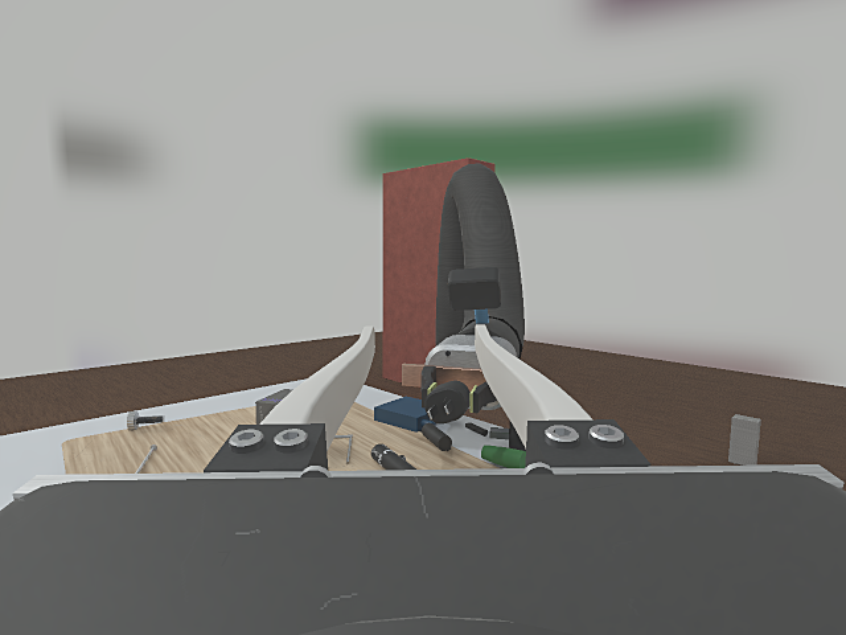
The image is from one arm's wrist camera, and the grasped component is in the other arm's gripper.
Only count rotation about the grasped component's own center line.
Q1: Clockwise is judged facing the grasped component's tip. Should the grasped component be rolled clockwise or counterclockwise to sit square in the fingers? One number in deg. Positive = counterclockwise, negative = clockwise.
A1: -22
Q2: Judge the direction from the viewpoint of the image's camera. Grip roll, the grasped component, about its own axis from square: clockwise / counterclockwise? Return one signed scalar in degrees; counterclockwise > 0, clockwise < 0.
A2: 22
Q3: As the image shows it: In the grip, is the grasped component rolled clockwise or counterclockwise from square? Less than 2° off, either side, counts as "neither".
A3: Counterclockwise
